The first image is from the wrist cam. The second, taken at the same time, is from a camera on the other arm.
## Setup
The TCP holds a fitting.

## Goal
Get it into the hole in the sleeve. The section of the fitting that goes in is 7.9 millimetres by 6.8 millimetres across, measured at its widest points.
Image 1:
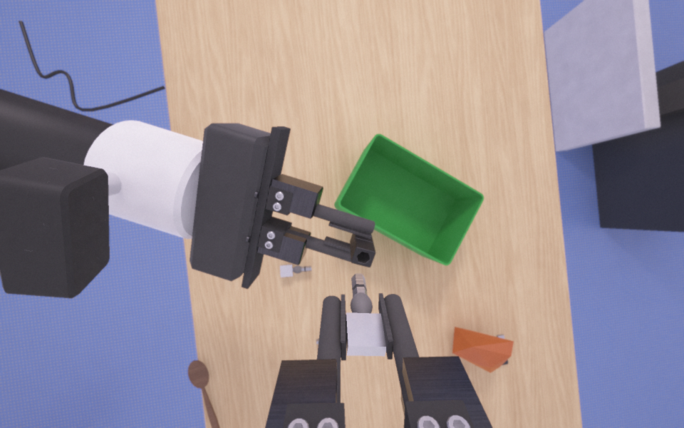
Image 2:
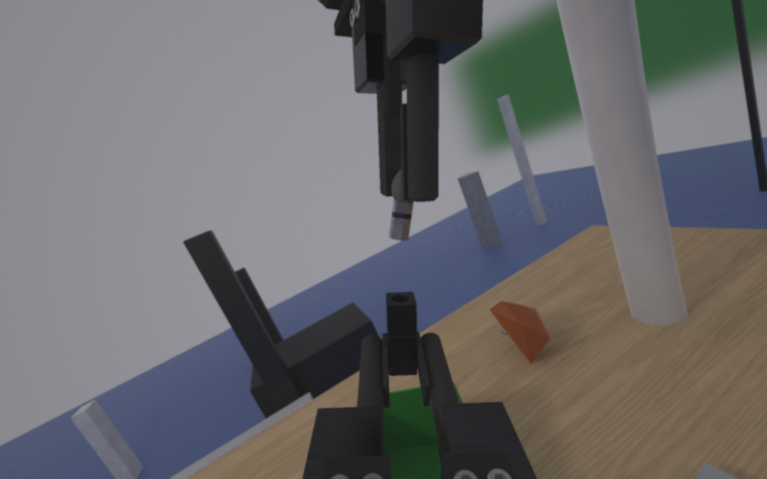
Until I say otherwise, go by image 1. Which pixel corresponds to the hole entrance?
(363, 257)

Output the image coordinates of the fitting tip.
(358, 277)

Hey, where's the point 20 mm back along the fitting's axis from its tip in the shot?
(361, 305)

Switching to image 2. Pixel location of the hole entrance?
(400, 298)

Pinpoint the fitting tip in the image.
(398, 239)

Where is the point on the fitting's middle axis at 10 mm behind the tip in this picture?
(401, 213)

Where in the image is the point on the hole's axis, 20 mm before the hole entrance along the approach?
(399, 252)

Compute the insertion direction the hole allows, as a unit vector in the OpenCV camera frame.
[0.03, 0.98, 0.22]

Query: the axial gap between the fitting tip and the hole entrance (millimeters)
27

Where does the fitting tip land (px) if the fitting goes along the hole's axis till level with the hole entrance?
(399, 303)

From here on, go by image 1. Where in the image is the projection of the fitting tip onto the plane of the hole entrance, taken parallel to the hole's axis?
(355, 255)

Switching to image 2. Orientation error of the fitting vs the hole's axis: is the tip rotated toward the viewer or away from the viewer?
Toward

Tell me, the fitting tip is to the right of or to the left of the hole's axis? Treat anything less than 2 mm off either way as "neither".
neither

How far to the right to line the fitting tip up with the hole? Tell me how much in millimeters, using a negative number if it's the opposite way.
0

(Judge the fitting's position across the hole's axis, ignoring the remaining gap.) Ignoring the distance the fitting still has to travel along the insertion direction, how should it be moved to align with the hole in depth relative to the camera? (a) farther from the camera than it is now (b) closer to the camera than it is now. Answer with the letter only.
a

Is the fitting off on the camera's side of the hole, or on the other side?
the camera's side

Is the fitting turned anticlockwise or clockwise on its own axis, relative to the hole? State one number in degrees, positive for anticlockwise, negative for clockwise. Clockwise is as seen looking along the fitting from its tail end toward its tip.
+11

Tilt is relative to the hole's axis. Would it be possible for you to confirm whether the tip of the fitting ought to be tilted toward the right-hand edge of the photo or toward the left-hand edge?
It ought to be tilted toward the right-hand edge.

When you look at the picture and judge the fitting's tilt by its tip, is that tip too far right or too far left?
The tip is too far left.
